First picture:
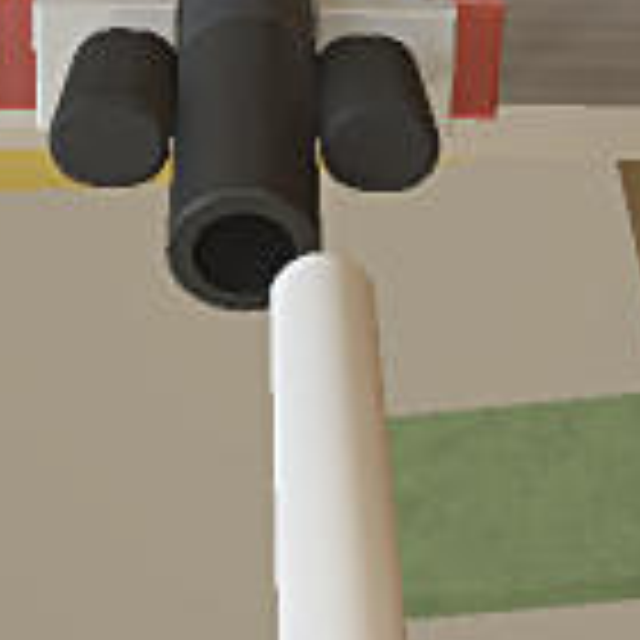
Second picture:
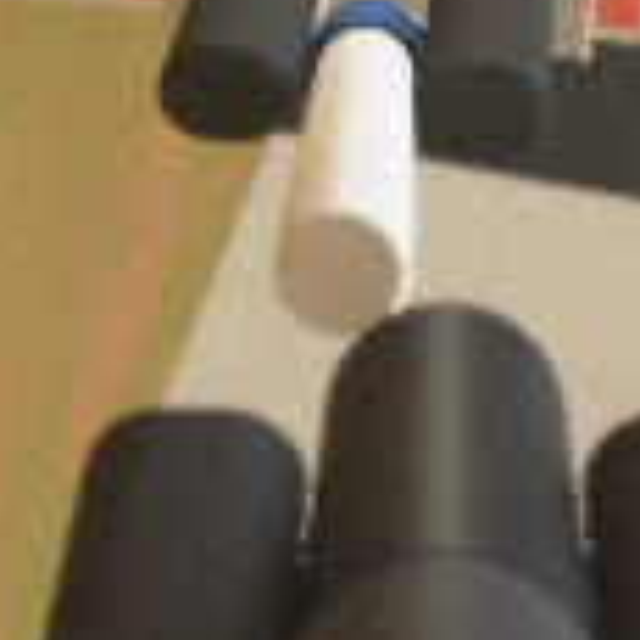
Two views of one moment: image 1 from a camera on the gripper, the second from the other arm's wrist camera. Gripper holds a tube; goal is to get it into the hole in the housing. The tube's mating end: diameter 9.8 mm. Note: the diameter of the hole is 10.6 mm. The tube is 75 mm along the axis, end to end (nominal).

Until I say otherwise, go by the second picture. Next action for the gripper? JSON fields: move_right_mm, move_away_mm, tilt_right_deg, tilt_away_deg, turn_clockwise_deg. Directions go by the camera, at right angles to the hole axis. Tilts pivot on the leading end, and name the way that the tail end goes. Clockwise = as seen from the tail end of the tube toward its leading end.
{"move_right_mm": 7.7, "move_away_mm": 4.8, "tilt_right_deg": 1, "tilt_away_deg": -2, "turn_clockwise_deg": 0}
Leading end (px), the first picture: (322, 288)
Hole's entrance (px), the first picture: (244, 254)
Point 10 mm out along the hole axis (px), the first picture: (243, 318)
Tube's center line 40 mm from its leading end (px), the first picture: (342, 633)
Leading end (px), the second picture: (340, 275)
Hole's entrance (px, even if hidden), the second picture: (444, 417)
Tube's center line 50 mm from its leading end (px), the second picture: (361, 107)
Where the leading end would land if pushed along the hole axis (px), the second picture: (332, 337)
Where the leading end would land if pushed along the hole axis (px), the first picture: (319, 213)
